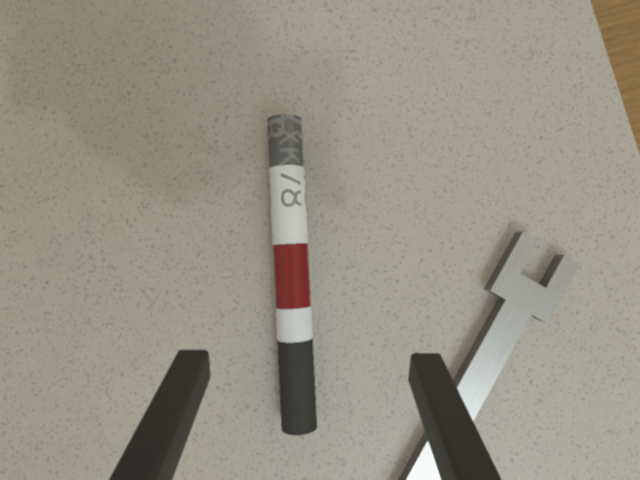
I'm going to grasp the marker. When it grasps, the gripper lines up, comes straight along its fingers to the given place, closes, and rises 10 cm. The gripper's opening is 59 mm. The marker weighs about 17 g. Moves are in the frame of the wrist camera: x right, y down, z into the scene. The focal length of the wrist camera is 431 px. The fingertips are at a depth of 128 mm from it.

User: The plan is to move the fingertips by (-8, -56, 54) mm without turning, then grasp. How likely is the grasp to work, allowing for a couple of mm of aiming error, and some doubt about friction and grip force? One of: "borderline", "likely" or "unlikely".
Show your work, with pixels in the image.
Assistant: Open fingertips: (224, 193) and (363, 196)
Their height above the table: 23 mm
Way in: clear.
Between the pads: nothing. They close 5 mm short of it.
Answer: unlikely

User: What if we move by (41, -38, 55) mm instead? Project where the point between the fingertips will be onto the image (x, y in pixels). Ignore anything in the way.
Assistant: (410, 239)

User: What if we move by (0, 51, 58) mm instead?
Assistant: (313, 446)

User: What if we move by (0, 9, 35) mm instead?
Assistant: (312, 363)

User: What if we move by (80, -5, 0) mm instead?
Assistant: (579, 348)
